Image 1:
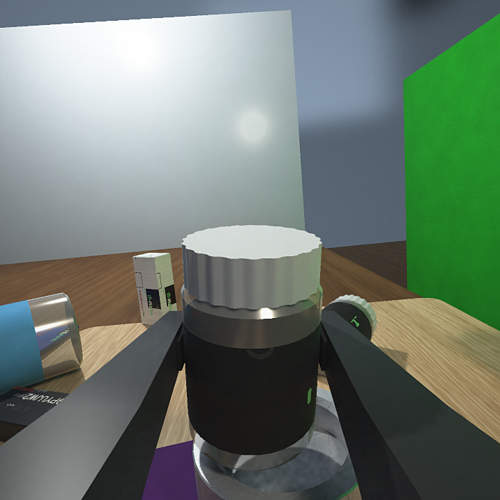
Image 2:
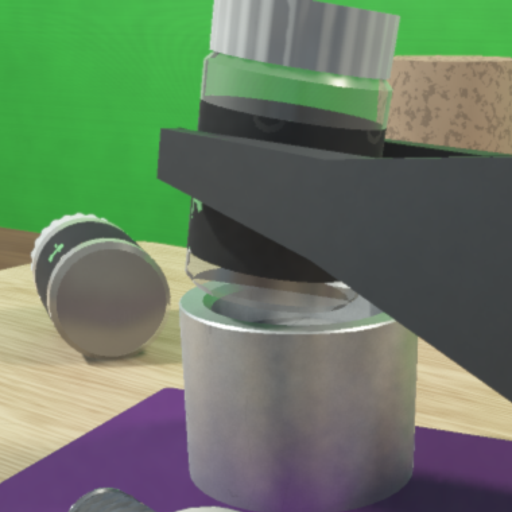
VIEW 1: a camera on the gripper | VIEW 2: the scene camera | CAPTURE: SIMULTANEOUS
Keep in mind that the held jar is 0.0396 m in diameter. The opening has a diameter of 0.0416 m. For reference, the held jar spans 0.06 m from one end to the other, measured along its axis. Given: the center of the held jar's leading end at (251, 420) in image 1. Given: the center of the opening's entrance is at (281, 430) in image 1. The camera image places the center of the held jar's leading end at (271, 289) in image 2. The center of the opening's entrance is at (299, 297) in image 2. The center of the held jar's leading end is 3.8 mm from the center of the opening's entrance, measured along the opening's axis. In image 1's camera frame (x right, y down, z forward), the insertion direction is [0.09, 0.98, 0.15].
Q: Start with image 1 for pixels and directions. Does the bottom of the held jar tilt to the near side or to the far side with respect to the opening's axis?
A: far side
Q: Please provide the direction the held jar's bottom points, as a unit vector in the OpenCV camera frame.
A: [0.00, 0.96, 0.27]
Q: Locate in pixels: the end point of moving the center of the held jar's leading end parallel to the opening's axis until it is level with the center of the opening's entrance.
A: (252, 430)
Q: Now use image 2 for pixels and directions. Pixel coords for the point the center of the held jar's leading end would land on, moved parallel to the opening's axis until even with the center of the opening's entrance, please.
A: (272, 305)
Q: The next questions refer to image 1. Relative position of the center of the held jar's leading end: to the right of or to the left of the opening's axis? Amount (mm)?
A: left, 9.1 mm
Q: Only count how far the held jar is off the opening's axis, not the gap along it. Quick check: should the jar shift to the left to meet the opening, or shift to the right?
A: It should shift to the right.
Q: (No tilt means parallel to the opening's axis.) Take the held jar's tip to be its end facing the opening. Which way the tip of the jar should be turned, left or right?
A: It should be turned to the right.
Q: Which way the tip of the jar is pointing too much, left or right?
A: It points too much to the left.
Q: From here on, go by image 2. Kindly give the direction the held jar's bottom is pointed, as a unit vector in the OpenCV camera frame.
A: [-0.15, 0.90, 0.42]
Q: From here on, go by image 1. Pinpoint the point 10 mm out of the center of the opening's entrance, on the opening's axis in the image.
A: (278, 402)
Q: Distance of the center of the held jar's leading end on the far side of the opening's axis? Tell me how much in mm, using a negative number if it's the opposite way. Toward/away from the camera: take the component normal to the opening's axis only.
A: 1.2
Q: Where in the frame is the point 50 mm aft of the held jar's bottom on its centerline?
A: (251, 273)
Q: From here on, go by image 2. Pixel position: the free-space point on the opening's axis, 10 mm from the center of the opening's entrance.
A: (299, 255)
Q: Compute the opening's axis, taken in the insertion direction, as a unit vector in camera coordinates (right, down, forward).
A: [0.00, 0.91, 0.42]
